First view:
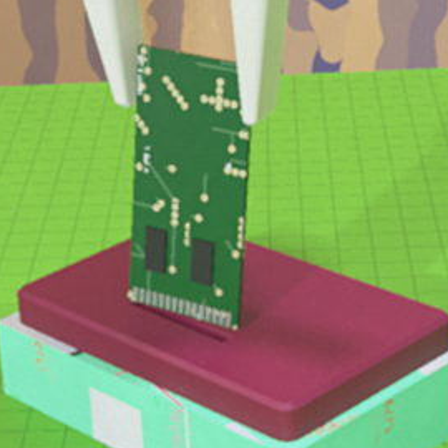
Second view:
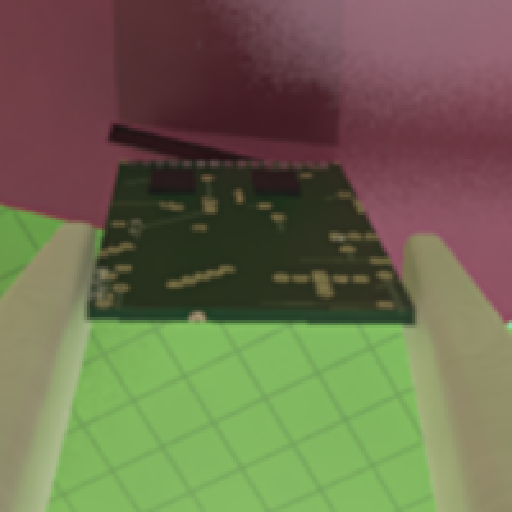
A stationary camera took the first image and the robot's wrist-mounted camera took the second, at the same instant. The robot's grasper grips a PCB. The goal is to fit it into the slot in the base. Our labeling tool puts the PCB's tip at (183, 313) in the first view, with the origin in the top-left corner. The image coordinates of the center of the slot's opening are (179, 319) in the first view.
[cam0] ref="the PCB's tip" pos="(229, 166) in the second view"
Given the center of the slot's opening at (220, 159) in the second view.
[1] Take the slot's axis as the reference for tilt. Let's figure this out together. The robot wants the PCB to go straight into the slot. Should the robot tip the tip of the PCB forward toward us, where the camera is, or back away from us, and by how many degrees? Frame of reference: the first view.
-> Back away from us, 5 degrees.

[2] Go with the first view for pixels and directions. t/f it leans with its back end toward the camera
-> false

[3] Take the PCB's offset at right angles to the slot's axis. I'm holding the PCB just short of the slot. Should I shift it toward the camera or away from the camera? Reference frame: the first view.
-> I should shift it away from the camera.

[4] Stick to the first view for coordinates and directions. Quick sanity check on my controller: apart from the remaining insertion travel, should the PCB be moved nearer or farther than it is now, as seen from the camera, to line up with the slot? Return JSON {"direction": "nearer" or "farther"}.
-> {"direction": "farther"}

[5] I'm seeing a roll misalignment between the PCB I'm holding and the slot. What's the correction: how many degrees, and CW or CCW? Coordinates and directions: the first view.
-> 13° CW

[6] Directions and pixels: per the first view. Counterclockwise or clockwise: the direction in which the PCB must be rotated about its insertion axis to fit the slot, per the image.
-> clockwise
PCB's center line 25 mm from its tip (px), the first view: (187, 221)
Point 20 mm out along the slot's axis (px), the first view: (175, 248)
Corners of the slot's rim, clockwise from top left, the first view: (130, 302), (138, 299), (231, 337), (223, 341)
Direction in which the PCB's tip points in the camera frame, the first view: [-0.03, 0.95, 0.31]
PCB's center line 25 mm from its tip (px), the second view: (235, 208)
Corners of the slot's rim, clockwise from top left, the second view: (112, 123), (333, 177), (327, 195), (107, 141)
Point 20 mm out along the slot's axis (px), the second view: (218, 208)
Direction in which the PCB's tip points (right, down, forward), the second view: [0.00, -0.17, 0.99]
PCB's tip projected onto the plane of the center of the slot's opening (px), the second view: (229, 161)
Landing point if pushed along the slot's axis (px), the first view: (183, 321)

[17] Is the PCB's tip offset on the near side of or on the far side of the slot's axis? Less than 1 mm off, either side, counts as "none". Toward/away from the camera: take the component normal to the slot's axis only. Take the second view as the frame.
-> none

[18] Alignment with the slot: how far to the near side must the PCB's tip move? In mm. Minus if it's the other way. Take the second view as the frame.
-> 0.2

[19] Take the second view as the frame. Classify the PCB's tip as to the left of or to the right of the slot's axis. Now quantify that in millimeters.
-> 1.4 mm right

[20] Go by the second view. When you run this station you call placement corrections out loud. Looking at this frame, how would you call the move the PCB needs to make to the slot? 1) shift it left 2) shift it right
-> 1
